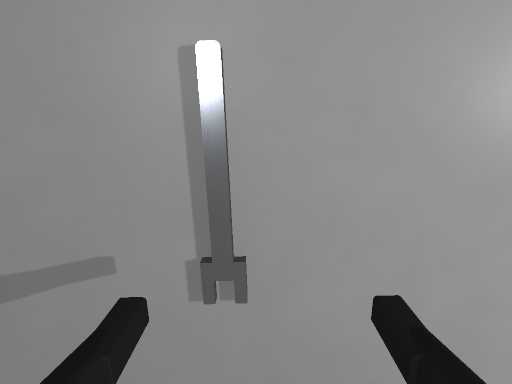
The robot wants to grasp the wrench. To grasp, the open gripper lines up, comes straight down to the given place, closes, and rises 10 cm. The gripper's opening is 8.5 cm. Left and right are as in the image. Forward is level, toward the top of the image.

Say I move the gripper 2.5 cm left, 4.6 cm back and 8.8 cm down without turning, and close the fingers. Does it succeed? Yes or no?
No

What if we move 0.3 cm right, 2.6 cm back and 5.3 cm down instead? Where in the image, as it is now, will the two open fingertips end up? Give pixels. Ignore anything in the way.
[191, 288] and [336, 287]

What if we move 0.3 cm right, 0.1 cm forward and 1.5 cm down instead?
[167, 284] and [365, 283]
